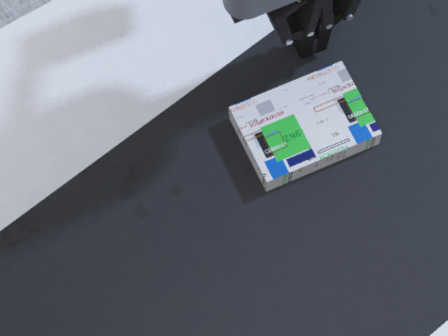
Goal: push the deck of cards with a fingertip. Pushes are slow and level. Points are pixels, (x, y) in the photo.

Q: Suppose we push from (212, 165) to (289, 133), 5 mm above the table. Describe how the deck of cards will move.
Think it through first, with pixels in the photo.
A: In the photo, it goes mostly right.
The center of mass is at (304, 125).
The push's line passes through the center of mass.
Pushing right, through the center of mass, slides it with almost no turn.
Answer: It slides along with almost no turn.
